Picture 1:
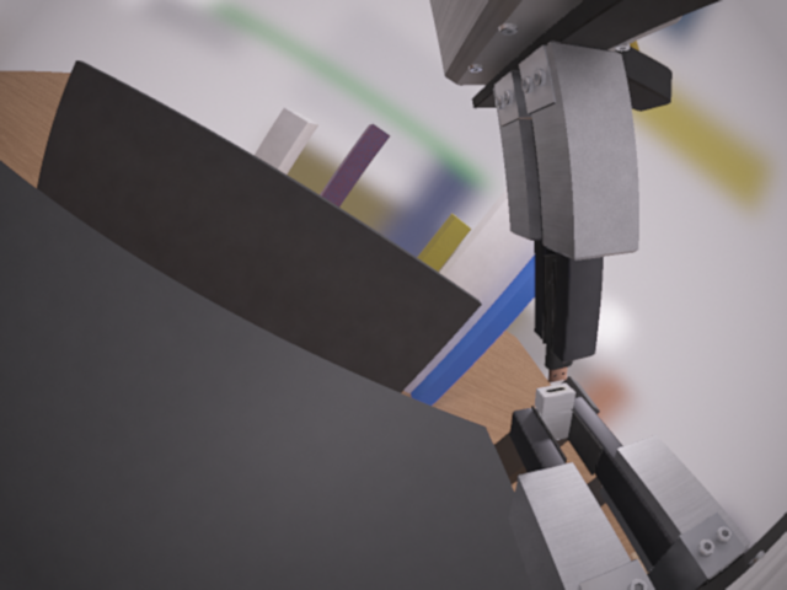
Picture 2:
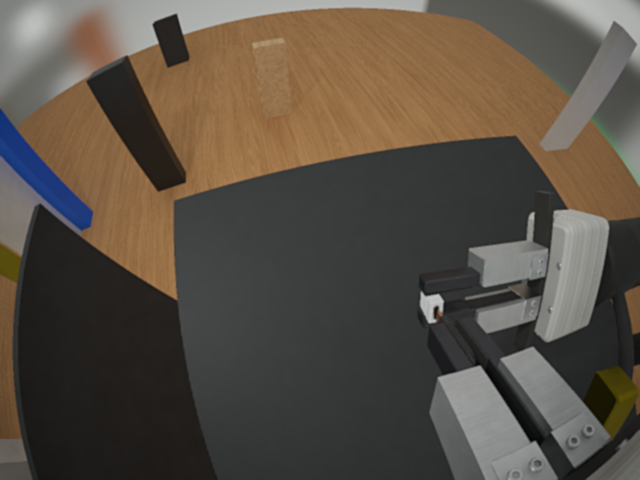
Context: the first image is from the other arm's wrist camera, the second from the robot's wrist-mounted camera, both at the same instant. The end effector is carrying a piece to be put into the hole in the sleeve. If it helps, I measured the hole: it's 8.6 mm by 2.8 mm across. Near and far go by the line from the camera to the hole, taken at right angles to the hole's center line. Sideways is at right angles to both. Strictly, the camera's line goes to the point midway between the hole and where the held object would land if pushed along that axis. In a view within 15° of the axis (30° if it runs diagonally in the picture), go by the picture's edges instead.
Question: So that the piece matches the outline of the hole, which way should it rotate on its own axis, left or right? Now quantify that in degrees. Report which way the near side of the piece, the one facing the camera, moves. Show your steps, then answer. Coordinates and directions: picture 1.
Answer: Across its tip, its midline runs from (547, 382) to (565, 377)
Matched to the hole, that would run from (547, 382) to (565, 377)
So it's rolled about 0°
Answer: 0°
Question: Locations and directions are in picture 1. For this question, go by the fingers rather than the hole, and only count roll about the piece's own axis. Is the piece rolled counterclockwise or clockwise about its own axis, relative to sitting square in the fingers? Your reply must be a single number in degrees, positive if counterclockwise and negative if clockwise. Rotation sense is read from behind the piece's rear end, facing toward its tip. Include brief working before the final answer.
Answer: Across its tip, its midline runs from (547, 382) to (565, 377)
Square in the fingers, that would run from (547, 382) to (565, 377)
So it's rolled about 0°
Answer: 0
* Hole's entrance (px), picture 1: (555, 390)
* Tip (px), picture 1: (557, 380)
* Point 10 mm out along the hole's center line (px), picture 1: (558, 367)
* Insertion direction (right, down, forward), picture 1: [0.08, 0.97, 0.21]
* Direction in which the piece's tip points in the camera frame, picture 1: [0.14, 0.94, 0.32]
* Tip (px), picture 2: (438, 316)
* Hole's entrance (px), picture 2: (436, 312)
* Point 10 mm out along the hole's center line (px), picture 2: (441, 321)
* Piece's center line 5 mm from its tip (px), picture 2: (441, 321)
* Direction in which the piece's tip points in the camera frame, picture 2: [-0.02, -0.30, 0.95]
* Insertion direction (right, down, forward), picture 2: [0.10, -0.25, 0.96]
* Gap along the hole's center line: 4.5 mm
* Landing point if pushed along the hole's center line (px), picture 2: (436, 312)
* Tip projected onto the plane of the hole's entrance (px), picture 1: (555, 389)
